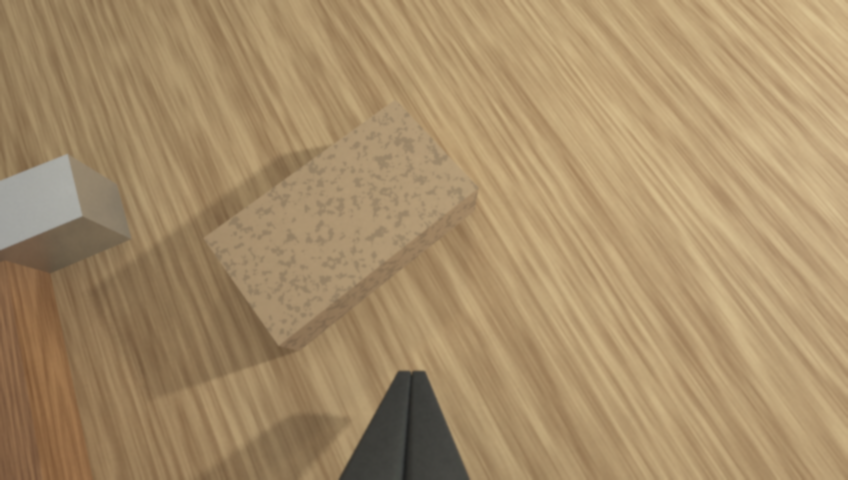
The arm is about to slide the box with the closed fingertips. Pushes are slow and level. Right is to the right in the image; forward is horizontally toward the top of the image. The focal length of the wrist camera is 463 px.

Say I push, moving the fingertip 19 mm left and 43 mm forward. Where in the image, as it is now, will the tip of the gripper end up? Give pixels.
(358, 249)

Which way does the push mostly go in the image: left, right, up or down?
up

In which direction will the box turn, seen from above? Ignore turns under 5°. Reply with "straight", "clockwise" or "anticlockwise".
straight

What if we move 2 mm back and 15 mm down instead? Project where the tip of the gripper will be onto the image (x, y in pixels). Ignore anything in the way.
(414, 385)
